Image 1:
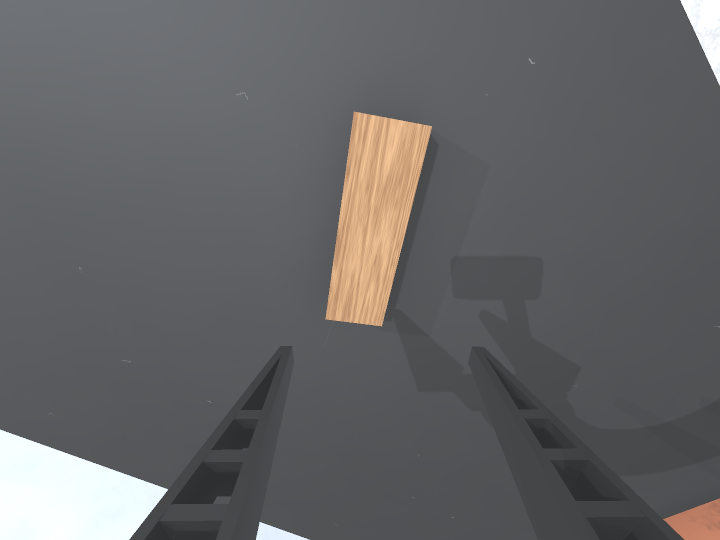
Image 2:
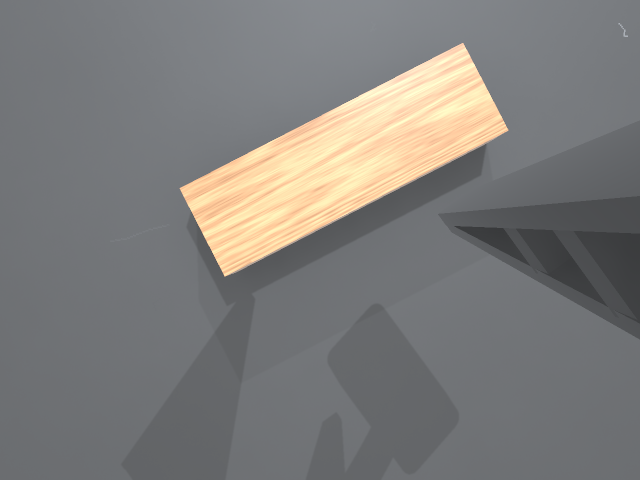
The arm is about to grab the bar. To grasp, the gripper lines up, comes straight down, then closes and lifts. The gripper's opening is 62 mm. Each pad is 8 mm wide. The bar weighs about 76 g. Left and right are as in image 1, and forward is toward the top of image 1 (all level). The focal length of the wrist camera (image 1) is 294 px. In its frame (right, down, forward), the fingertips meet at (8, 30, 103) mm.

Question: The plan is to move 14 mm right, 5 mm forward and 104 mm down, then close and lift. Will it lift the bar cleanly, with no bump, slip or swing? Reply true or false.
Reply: false
